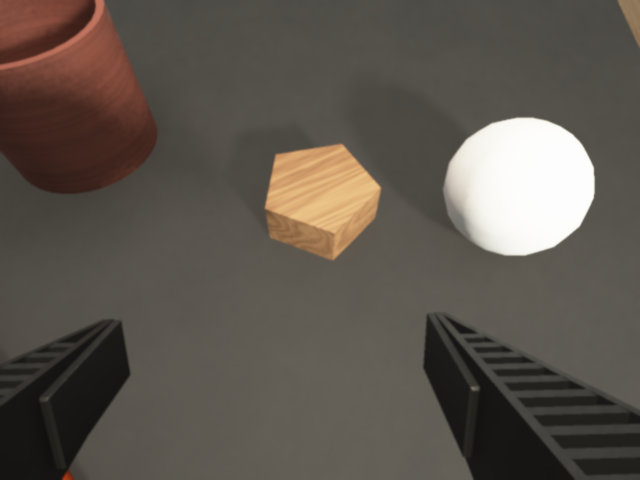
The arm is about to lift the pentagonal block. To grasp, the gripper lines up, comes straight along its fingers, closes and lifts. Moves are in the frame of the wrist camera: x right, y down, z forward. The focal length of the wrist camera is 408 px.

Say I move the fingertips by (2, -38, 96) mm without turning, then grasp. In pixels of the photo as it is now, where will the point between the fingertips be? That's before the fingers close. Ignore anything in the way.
(300, 217)

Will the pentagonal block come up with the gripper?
Yes.

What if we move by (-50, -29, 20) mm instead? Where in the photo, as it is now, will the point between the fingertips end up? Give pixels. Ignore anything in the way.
(121, 232)

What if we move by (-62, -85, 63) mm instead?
(141, 99)

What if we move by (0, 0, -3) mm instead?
(275, 346)

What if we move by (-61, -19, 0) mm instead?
(43, 269)
